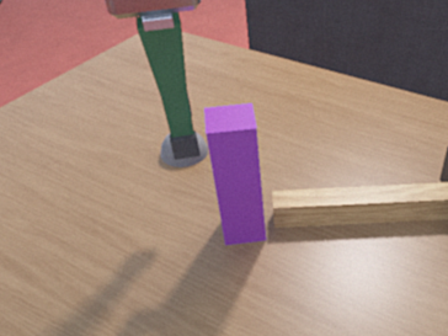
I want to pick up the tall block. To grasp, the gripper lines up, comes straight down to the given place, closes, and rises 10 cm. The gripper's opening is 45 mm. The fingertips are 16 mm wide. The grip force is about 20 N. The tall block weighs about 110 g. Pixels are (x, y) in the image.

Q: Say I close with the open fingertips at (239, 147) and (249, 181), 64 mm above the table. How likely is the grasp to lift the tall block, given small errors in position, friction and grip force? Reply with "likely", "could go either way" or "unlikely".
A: likely
